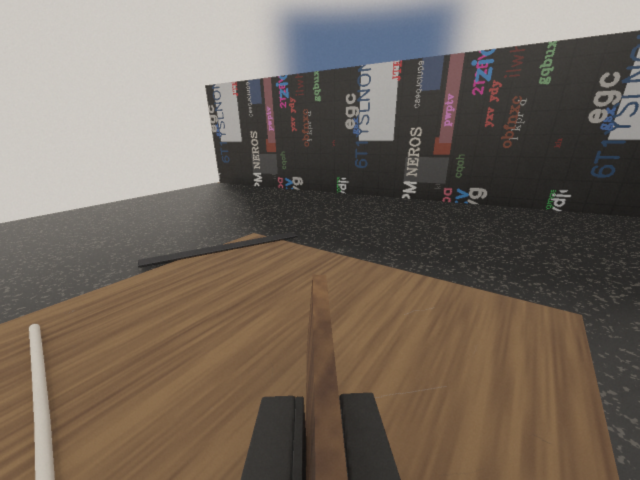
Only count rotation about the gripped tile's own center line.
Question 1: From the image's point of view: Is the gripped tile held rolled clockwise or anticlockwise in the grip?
Clockwise
